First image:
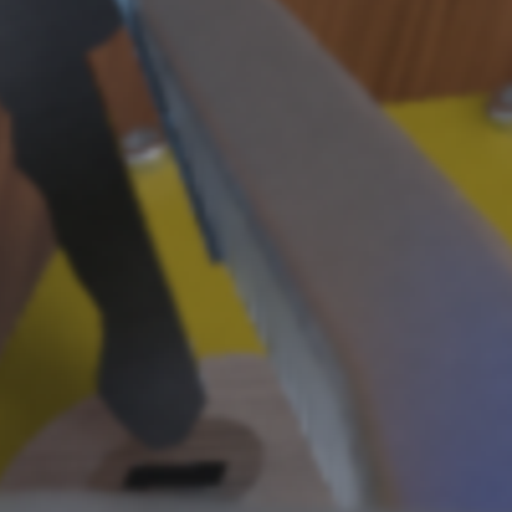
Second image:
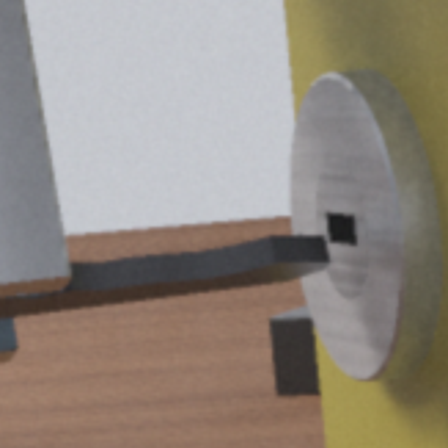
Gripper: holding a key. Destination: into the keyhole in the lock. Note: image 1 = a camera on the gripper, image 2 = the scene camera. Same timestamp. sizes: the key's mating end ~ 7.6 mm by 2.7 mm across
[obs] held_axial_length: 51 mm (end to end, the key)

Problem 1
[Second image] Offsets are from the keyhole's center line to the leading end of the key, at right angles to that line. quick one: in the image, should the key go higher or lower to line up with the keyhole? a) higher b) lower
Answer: a

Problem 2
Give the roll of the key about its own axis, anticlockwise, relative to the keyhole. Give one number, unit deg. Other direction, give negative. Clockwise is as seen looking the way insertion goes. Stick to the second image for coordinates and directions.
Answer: +20

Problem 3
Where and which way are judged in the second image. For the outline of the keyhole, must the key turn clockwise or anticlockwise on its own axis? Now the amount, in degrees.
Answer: clockwise, 20°
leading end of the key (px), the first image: (168, 436)
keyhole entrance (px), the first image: (174, 476)
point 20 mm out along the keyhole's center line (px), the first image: (90, 253)
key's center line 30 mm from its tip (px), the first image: (38, 88)
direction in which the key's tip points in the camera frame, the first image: [0.32, 0.85, 0.41]
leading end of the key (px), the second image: (324, 252)
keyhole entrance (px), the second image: (341, 228)
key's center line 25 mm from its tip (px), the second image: (72, 285)
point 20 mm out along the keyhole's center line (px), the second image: (142, 254)
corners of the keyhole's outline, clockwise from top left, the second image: (326, 211), (355, 214), (358, 246), (329, 242)
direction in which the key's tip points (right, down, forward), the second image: [0.95, -0.13, 0.28]
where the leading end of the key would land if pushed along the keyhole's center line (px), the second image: (345, 250)
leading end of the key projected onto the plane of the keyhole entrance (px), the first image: (176, 458)
